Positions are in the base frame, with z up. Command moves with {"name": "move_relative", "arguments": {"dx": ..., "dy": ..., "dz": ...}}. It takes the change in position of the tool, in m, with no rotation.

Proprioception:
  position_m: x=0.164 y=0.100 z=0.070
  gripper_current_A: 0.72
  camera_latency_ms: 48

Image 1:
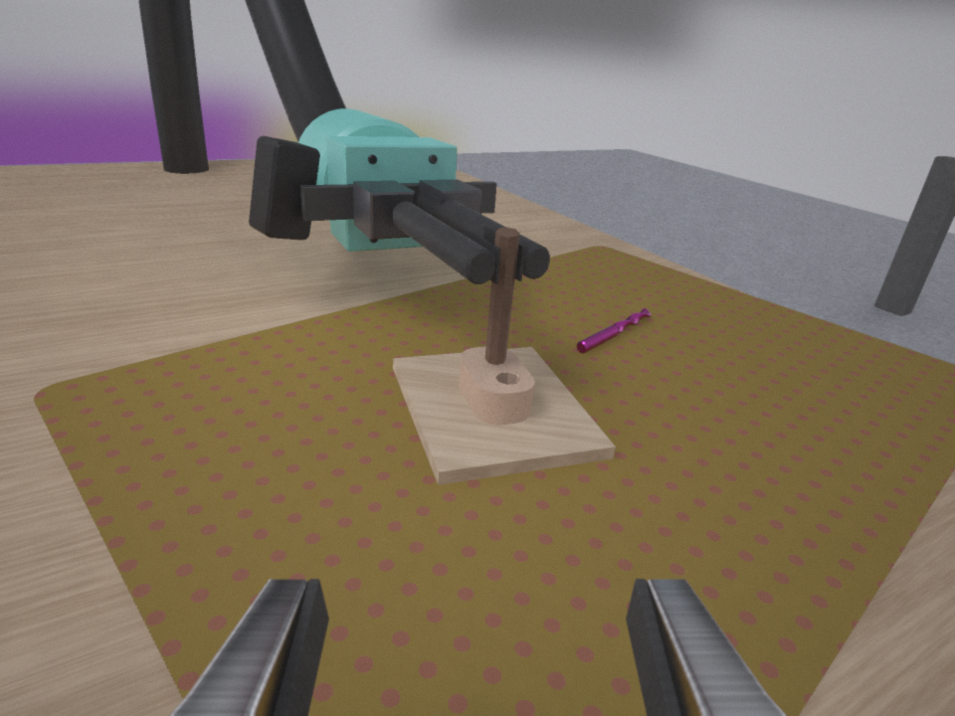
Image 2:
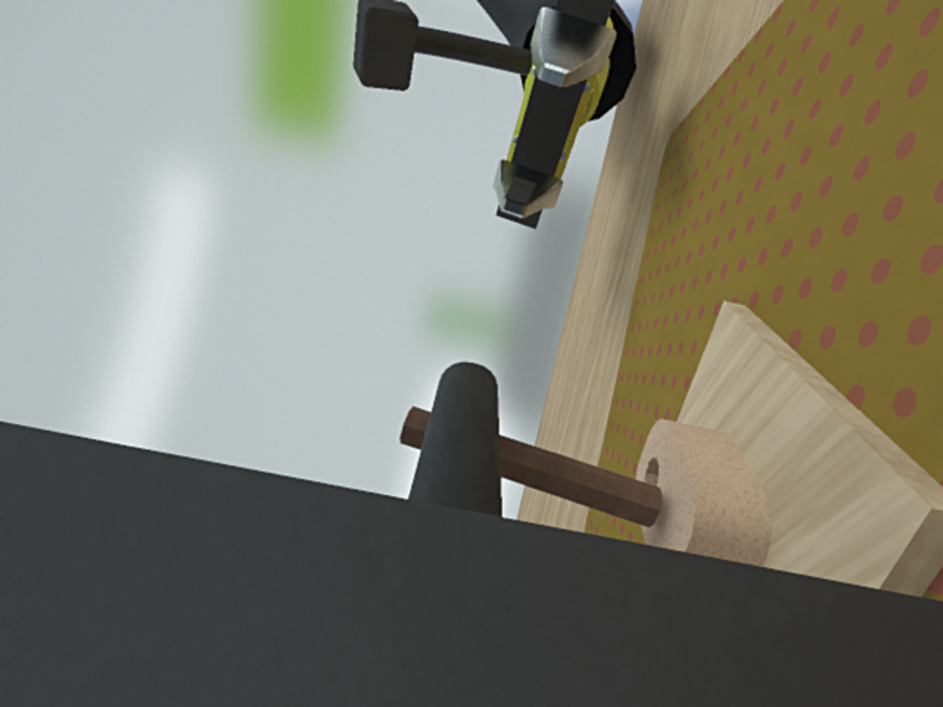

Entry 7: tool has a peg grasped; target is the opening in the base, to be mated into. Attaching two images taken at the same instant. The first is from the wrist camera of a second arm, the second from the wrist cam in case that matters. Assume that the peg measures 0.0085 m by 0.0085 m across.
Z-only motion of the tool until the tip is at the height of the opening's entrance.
{"name": "move_relative", "arguments": {"dx": 0.000, "dy": 0.000, "dz": -0.002}}
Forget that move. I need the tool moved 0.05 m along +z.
{"name": "move_relative", "arguments": {"dx": 0.000, "dy": 0.000, "dz": 0.050}}
